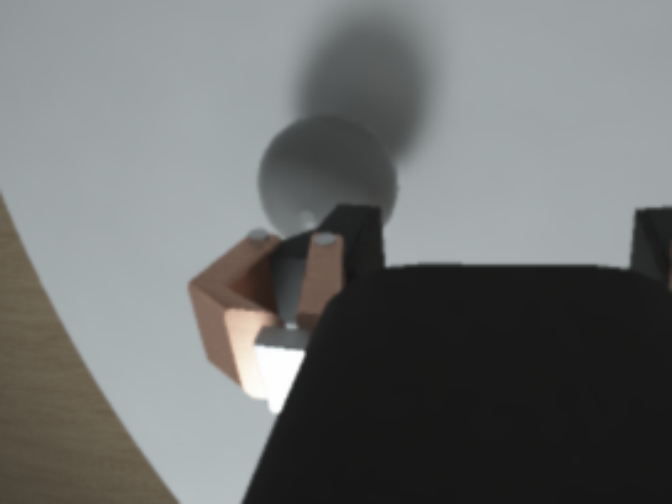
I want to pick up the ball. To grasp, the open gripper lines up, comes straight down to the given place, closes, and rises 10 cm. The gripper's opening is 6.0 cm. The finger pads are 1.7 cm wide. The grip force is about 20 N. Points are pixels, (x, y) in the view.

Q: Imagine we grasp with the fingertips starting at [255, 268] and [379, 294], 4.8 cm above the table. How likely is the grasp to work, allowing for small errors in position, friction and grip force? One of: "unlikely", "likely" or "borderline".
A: unlikely
